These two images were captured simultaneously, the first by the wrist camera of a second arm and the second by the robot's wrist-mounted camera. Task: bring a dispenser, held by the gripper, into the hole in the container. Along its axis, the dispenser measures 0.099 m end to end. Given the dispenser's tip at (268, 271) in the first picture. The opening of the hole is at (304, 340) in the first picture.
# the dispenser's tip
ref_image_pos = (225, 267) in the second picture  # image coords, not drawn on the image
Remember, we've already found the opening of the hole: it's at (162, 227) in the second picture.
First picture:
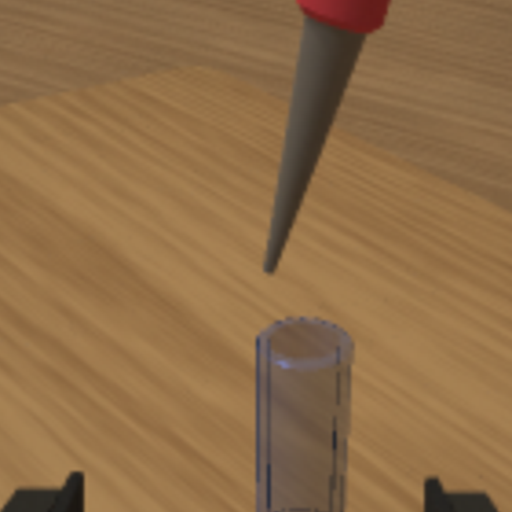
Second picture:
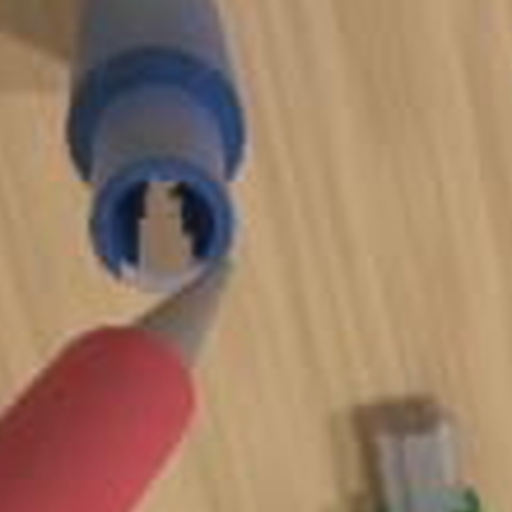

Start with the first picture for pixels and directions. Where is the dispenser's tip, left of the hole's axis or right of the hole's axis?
Left

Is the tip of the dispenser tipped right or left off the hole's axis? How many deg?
Left, 14 degrees

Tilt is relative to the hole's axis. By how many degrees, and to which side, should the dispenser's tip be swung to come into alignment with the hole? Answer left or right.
14 degrees, right

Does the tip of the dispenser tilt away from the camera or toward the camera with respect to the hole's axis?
Toward

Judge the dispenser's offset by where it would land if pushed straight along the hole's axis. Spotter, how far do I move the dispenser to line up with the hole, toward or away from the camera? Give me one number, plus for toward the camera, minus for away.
-1.9 mm

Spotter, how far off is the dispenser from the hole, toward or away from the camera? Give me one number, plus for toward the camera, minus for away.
+1.9 mm
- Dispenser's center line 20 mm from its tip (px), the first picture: (308, 126)
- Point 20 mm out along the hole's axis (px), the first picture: (308, 207)
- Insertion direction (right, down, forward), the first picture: [-0.06, 0.85, 0.53]
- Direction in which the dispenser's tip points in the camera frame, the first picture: [-0.29, 0.87, 0.40]
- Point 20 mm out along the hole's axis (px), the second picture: (166, 291)
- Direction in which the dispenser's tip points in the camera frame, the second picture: [0.00, -0.29, 0.96]
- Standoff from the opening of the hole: 11.6 mm
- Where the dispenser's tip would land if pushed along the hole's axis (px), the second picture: (220, 231)
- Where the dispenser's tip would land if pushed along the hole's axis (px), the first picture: (268, 347)

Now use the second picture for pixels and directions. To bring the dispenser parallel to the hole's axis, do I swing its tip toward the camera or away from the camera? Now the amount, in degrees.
Toward, 2 degrees

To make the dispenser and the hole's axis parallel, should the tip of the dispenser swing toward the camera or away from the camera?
Toward
